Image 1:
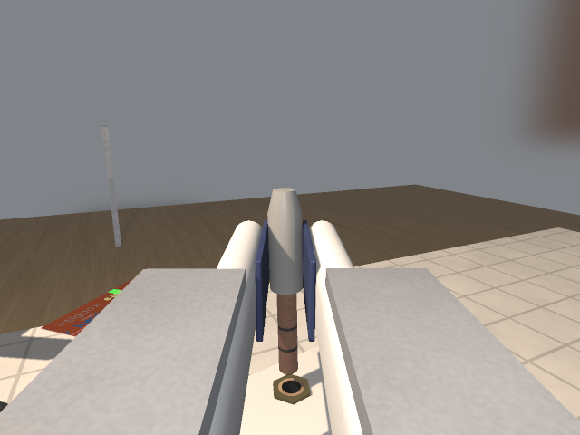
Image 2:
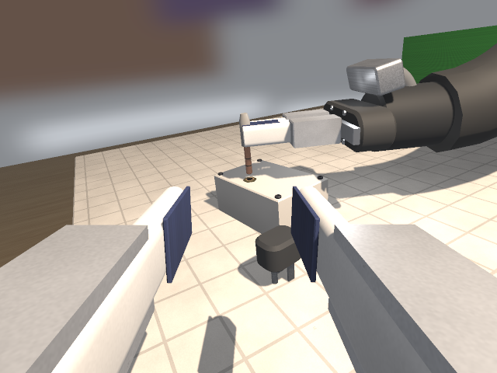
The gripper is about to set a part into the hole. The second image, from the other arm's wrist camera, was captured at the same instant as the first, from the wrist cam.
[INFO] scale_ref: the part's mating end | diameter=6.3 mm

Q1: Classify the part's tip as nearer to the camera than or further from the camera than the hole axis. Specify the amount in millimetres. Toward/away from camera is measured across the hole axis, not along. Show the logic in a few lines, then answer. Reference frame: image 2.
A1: Image 2: bottom at (249, 173), hole at (249, 179)
Image 1: bottom at (288, 370), hole at (291, 386)
Let g be the gap along the axis, d the offset away from image 2's camera, and s the offset to the right in image 2
s ≈ 0.1 mm
In image 2 it looks 5.6 mm out along the axis: 0.93 g + 0.36 d = 5.6
In image 1 it looks -0.9 mm across the axis (right is positive): 1.0 d - 0.02 s = -0.9
Solving: g = 6.4 mm, d = -0.9 mm
Final answer: nearer, 0.9 mm
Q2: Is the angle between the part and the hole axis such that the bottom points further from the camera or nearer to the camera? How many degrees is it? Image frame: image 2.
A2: further, 1°
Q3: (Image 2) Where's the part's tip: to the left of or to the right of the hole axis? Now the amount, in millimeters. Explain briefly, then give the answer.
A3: Bottom at (249, 173), hole at (249, 179)
Gap along the axis ≈ 6.3 mm
Pushed straight in, it lands at (249, 179)
Its miss has a component of 0.1 px to the right
Scale that way ≈ 0.97 px/mm
Offset = 0.1 / 0.97 = 0.1 mm
Final answer: right, 0.1 mm
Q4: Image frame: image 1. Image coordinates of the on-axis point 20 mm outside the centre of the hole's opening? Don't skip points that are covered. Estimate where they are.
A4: (291, 333)
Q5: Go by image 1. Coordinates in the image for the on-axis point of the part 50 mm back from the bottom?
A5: (285, 226)
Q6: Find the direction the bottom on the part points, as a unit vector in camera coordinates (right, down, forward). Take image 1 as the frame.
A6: [0.02, 0.97, 0.24]
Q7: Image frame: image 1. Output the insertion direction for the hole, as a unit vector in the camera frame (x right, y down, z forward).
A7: [0.00, 0.97, 0.24]
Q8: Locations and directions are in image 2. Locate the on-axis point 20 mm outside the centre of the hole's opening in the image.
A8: (248, 160)
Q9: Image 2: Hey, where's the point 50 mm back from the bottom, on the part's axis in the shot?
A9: (244, 125)
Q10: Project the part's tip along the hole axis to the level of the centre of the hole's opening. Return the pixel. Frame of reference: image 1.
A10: (288, 387)
